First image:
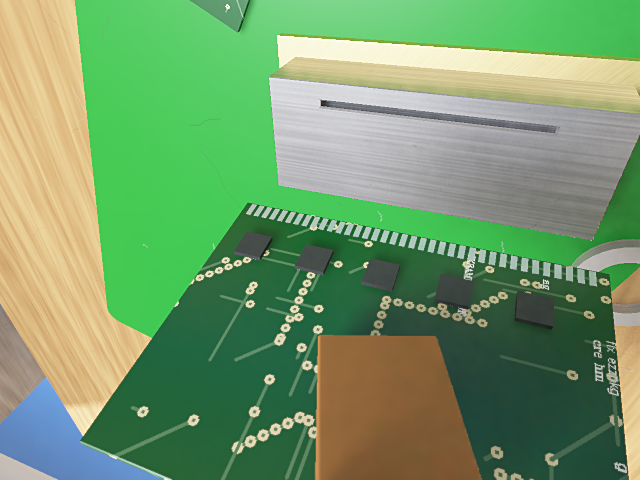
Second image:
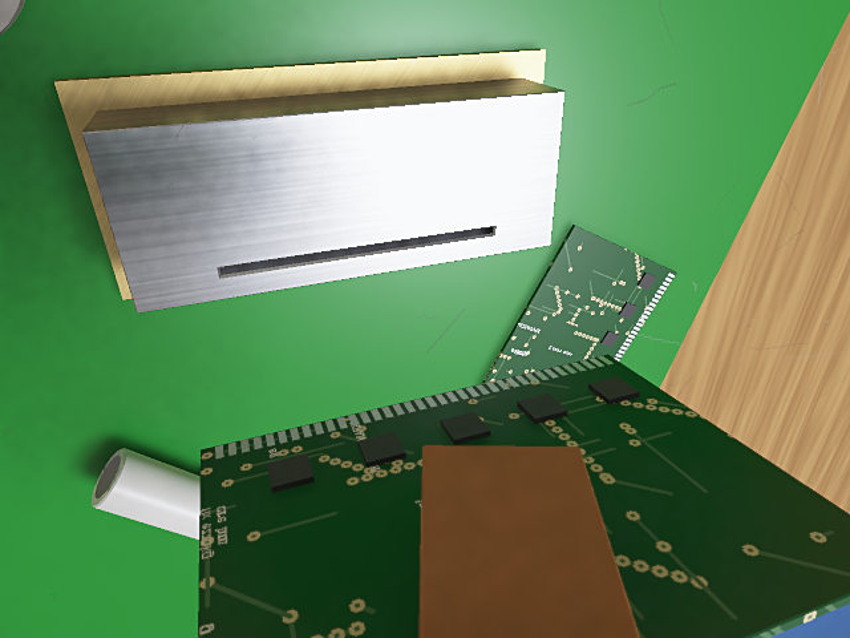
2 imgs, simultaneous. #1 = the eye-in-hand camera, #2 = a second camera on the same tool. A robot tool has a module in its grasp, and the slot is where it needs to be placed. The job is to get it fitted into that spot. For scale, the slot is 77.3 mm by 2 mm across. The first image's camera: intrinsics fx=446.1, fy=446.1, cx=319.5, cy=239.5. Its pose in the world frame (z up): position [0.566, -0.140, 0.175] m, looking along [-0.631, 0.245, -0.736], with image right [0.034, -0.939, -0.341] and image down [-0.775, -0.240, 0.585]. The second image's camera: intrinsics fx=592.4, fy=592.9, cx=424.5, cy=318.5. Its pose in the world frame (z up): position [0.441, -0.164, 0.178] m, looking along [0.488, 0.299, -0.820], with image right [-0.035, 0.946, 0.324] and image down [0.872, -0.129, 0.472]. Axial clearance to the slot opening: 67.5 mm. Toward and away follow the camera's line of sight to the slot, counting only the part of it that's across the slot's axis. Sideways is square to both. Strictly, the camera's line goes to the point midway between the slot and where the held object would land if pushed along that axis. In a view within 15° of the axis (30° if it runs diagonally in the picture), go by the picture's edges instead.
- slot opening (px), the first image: (429, 116)
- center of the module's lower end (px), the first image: (407, 236)
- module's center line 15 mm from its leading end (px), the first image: (390, 288)
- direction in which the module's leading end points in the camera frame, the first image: [0.34, -0.69, 0.64]
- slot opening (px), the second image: (366, 250)
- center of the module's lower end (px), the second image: (424, 400)
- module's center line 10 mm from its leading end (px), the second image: (444, 428)
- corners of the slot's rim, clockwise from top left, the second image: (225, 268), (490, 228), (489, 234), (226, 275)
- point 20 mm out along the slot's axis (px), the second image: (385, 280)
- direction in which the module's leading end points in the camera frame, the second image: [-0.33, -0.34, 0.88]
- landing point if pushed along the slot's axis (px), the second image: (345, 256)
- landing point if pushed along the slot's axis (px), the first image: (448, 116)
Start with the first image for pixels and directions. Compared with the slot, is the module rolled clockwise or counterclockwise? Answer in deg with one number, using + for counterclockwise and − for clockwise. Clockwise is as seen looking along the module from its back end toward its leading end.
0
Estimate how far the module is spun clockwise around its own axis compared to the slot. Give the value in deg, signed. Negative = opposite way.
0
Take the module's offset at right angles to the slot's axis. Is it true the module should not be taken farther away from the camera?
No
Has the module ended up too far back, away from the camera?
No
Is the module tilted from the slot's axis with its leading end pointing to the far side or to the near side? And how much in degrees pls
8° to the near side
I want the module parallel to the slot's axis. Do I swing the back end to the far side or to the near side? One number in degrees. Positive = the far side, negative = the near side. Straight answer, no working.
-8
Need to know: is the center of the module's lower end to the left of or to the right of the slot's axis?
right
